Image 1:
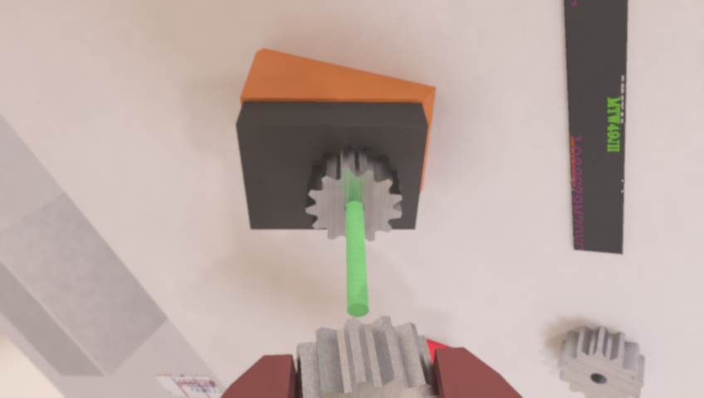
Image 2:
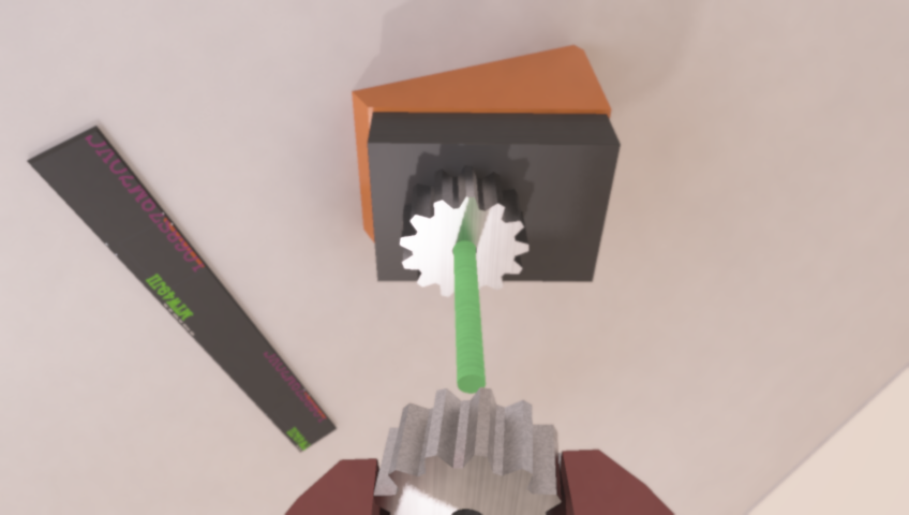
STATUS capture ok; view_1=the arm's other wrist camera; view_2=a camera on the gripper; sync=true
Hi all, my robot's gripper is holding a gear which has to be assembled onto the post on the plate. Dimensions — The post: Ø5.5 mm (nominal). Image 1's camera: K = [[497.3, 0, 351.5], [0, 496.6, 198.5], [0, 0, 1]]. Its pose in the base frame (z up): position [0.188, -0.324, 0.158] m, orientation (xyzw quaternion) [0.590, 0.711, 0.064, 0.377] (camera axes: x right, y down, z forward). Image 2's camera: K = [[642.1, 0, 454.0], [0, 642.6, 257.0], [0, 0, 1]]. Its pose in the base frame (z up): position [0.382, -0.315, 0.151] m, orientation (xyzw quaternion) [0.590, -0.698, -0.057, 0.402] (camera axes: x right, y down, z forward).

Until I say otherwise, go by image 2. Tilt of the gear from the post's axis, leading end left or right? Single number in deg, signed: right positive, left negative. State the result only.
6.3

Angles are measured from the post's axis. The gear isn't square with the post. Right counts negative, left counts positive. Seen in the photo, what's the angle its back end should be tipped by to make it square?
-6.3°

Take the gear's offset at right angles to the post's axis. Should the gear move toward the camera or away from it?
toward

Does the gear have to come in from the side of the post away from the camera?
Yes

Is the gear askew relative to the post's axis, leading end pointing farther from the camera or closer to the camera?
farther
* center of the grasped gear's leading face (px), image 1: (359, 353)
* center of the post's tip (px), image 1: (357, 310)
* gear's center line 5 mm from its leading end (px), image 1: (363, 374)
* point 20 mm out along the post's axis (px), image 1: (360, 382)
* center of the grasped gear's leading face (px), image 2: (474, 451)
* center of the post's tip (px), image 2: (471, 384)
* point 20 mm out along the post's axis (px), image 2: (476, 479)
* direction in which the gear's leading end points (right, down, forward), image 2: [0.10, -0.53, 0.84]
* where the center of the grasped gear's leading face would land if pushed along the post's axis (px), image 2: (471, 389)
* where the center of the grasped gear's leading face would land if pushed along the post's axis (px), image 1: (358, 306)

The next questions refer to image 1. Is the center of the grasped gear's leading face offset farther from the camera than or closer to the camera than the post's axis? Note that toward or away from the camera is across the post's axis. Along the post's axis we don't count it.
closer

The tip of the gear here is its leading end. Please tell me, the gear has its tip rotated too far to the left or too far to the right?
Too far to the left.

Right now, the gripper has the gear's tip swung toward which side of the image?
Left
